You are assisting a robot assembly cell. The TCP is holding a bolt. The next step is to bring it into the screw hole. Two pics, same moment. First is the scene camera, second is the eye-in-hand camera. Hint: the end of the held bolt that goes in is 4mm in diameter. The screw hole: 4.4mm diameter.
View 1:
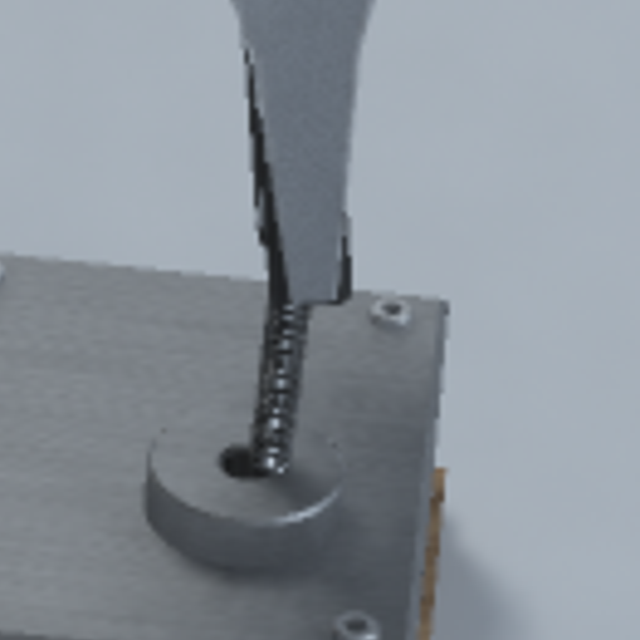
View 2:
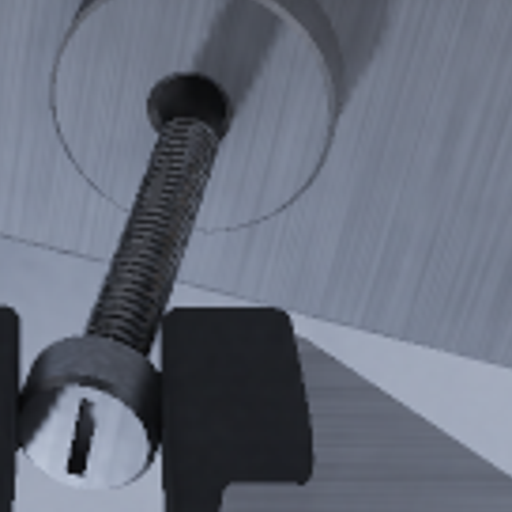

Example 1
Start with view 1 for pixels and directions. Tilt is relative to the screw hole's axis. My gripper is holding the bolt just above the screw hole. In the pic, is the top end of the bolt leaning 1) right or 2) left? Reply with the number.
1

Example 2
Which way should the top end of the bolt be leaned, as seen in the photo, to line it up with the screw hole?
Left

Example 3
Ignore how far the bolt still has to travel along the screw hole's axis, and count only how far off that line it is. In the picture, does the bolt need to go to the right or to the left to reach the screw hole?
It needs to go to the left.
